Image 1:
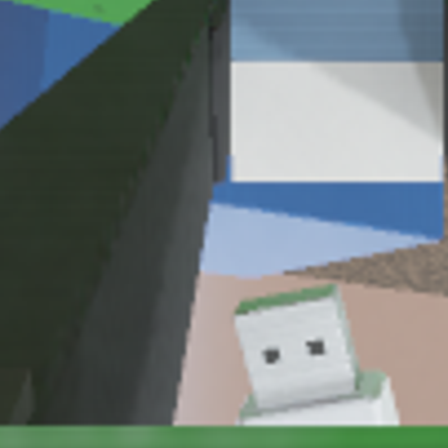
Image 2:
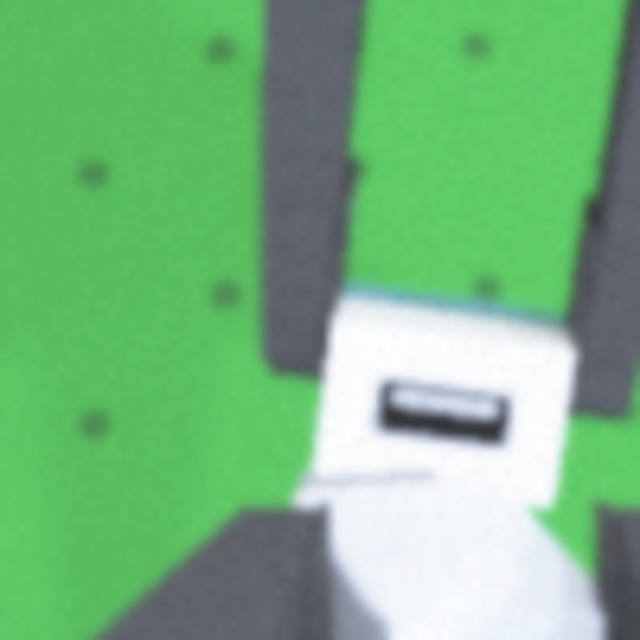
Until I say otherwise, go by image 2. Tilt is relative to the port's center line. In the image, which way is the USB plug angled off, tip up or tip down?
Tip up
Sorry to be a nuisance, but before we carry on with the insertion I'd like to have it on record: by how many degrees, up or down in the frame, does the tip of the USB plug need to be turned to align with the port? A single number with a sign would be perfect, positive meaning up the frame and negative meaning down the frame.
-2°
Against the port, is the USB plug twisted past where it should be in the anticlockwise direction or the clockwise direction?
anticlockwise
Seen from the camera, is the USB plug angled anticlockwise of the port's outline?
Yes
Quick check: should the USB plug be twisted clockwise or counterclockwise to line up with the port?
clockwise
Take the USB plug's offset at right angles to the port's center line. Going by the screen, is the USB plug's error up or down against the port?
The error is down on the screen.
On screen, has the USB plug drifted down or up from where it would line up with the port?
Down
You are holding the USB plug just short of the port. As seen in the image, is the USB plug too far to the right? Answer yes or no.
No
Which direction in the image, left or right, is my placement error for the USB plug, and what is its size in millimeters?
Left, 7 mm
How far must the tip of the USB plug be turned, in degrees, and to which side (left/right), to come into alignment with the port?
14 degrees, right
